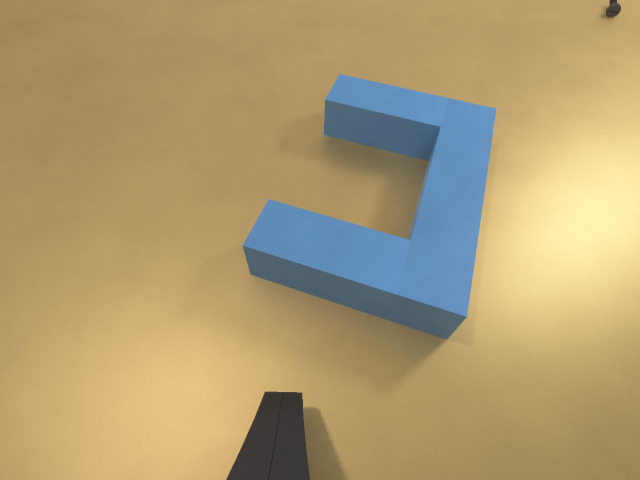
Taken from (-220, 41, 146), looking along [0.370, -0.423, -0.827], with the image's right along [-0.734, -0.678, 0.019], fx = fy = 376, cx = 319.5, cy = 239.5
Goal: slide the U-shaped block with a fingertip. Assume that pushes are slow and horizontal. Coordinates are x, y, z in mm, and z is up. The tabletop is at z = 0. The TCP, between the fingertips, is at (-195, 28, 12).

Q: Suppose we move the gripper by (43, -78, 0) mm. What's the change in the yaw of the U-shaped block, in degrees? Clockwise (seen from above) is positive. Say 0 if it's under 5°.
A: 13
